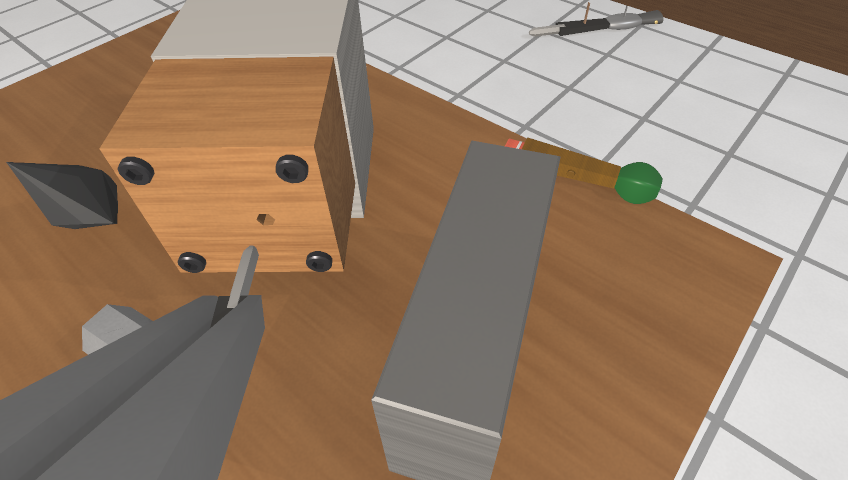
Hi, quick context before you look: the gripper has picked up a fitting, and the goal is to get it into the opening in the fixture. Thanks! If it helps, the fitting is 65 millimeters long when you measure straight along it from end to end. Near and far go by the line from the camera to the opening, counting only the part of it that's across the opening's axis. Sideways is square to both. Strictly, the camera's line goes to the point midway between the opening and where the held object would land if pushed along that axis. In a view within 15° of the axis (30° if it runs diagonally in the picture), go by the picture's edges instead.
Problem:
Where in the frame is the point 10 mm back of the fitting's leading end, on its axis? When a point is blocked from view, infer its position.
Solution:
(242, 283)
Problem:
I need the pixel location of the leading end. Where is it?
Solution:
(252, 247)
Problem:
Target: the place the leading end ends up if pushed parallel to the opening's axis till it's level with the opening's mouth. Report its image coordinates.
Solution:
(260, 220)
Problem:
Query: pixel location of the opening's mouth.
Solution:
(265, 219)
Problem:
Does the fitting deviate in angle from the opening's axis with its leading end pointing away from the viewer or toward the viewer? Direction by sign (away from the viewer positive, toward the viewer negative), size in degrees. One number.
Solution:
0
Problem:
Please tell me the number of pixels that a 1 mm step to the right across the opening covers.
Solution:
4.4
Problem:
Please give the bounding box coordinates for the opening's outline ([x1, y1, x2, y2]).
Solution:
[256, 214, 275, 225]
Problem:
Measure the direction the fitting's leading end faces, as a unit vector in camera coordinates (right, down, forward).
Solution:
[0.01, -0.77, 0.64]
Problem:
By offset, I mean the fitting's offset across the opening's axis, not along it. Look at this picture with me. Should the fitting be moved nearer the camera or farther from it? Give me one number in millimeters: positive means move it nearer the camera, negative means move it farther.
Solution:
+0.8 mm
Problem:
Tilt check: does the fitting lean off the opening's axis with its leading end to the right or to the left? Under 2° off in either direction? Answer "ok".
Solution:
ok
